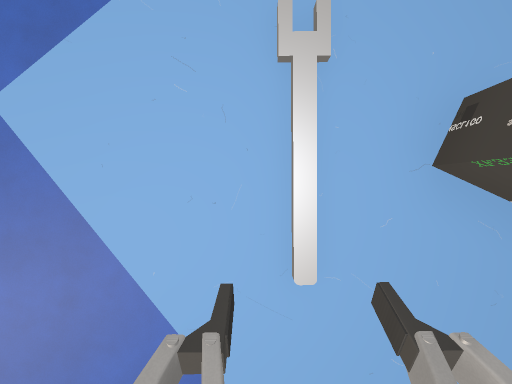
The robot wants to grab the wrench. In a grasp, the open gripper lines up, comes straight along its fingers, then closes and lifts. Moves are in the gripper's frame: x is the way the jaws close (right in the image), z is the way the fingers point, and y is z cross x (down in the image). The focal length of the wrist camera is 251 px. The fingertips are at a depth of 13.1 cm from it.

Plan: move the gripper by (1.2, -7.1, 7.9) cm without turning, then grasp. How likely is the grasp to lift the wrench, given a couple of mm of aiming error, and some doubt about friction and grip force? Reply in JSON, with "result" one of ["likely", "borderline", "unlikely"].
{"result": "likely"}

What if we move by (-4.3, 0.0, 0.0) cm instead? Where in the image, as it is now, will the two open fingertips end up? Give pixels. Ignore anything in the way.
(151, 294) and (291, 293)
